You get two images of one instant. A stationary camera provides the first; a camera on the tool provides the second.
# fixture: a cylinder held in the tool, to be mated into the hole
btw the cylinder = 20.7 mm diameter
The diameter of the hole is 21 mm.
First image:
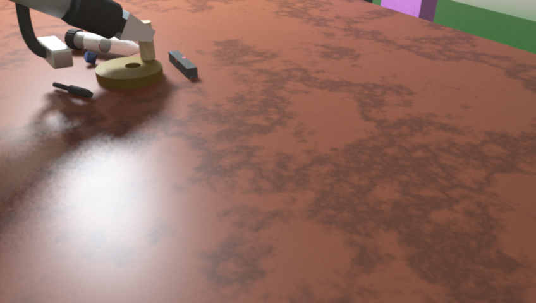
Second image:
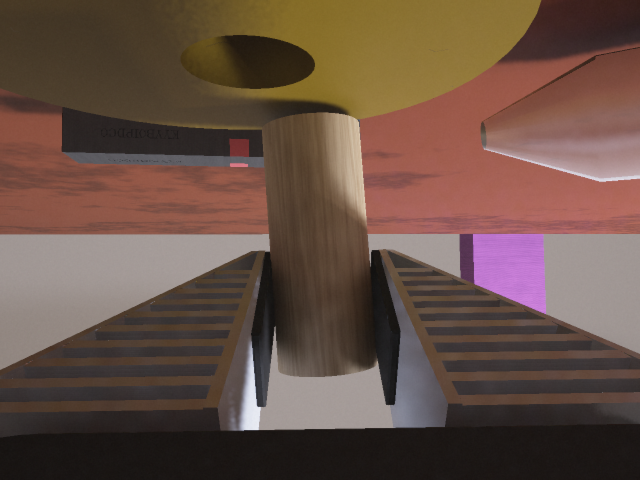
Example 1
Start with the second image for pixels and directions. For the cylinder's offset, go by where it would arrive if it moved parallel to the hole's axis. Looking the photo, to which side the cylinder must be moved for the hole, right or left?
Left

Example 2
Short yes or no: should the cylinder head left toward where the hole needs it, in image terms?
Yes

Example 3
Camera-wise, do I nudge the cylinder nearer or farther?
nearer

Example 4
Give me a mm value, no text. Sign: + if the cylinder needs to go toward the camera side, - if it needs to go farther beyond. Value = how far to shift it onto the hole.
26.7

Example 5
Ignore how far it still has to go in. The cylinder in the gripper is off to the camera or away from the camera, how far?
Away from the camera, 26.7 mm.

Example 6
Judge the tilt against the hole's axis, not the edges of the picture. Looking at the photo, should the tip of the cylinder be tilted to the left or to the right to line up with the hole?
To the right.

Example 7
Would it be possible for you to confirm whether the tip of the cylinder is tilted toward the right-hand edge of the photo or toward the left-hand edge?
It is tilted toward the left-hand edge.

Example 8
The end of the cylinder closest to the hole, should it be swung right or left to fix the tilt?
It should be swung right.
